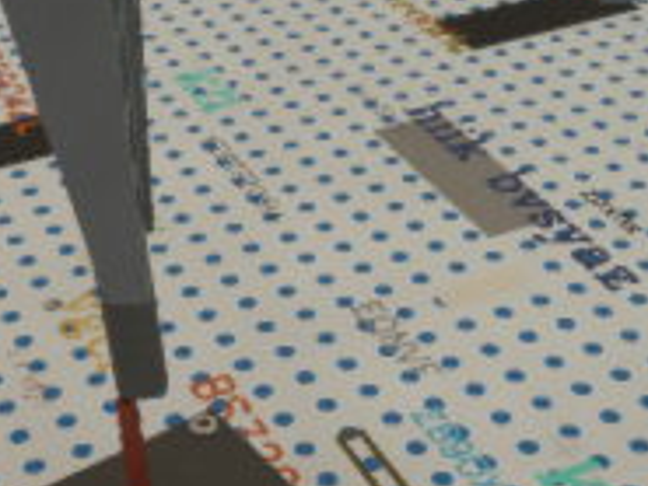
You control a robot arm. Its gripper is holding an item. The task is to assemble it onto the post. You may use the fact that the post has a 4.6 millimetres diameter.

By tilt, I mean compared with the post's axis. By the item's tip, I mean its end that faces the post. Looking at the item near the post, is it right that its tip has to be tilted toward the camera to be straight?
No
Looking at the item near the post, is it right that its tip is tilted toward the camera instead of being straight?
Yes
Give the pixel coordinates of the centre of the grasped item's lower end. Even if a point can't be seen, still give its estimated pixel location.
(142, 386)
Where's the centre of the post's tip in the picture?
(125, 399)
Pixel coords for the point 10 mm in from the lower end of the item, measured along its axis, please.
(134, 338)
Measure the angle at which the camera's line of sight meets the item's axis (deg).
57
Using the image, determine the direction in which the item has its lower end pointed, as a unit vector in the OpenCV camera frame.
[0.06, 0.79, 0.61]
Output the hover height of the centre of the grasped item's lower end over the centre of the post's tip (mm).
3
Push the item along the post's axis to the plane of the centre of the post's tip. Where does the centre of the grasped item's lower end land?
(144, 397)
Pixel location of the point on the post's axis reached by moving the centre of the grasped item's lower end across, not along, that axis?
(124, 387)
